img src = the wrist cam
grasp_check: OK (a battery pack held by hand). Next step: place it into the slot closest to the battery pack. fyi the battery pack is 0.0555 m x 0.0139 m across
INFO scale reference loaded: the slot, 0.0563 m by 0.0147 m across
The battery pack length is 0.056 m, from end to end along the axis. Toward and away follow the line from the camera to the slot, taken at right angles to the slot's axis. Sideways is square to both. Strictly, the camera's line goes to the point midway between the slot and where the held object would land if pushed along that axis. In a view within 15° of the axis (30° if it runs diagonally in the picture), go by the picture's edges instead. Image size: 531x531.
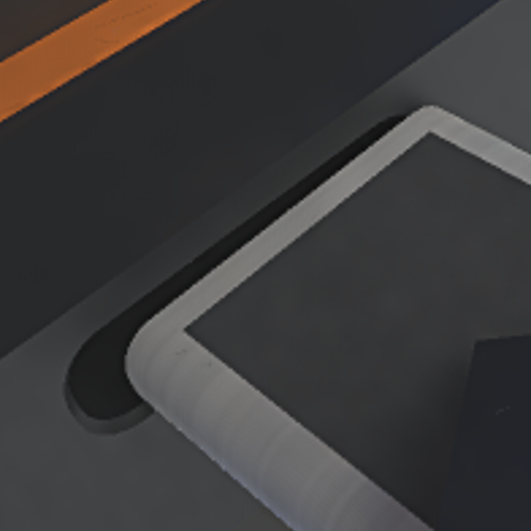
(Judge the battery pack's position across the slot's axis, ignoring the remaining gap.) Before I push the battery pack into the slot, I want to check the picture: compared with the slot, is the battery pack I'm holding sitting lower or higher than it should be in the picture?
higher

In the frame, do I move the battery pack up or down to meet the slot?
down

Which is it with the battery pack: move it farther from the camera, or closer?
Move it closer to the camera, 2.4 mm.

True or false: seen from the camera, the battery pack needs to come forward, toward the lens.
True

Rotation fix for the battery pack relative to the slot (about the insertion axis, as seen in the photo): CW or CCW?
CW

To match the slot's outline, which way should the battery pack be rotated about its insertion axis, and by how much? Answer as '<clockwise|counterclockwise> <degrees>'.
clockwise 1.6

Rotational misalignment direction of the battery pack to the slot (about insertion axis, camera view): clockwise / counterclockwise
counterclockwise
